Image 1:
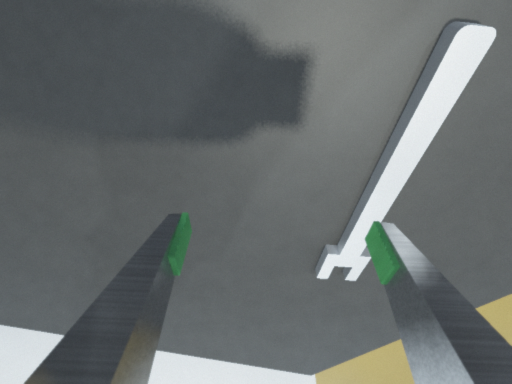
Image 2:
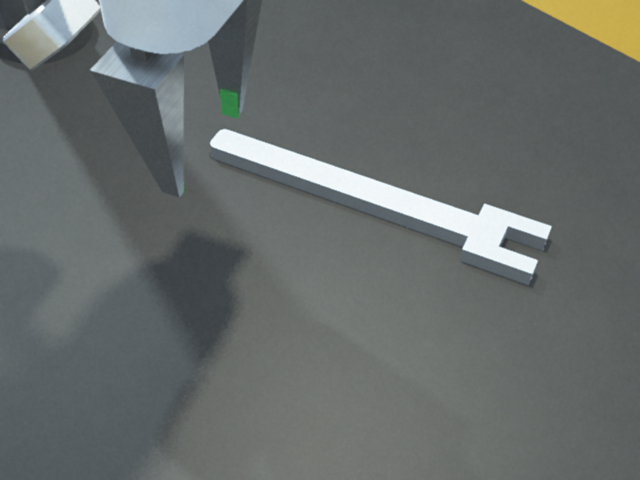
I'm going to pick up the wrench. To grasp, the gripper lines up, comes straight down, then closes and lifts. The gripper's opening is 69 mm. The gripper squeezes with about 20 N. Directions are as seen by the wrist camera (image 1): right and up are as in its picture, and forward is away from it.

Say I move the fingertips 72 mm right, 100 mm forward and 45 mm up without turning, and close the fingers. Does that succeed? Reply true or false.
false

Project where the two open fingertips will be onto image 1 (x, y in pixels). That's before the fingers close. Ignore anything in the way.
(315, 149) and (402, 153)
